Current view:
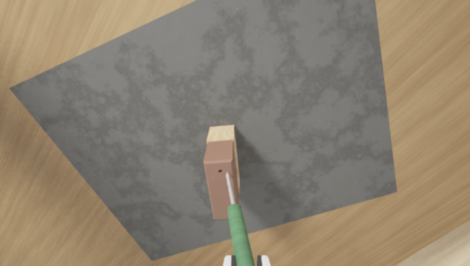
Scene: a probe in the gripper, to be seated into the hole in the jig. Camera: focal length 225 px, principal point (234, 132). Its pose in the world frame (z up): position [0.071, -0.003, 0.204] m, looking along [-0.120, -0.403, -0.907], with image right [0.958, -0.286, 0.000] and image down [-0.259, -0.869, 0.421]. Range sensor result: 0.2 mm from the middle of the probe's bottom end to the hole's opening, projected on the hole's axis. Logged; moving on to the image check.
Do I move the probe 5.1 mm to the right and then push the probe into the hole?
No. That move goes the wrong way. Swing the probe's rear end 8 degrees to the left, pivoting on its tip. Shift the probe 5.1 mm to the left. Then slide it straight in.
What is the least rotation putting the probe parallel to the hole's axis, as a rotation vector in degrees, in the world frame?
[-2, -8, 0]
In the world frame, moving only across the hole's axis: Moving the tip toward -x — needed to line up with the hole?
Yes
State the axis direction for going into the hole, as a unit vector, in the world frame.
[0.00, 0.00, -1.00]
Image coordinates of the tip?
(227, 172)
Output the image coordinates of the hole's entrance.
(220, 171)
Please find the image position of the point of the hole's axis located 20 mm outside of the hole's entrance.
(218, 188)
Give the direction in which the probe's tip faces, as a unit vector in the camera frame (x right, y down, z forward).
[-0.14, -0.41, 0.90]
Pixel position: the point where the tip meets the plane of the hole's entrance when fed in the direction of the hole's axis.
(227, 172)
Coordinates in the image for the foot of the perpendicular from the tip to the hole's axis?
(220, 171)
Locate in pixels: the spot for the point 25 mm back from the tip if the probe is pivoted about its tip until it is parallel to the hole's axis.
(225, 194)
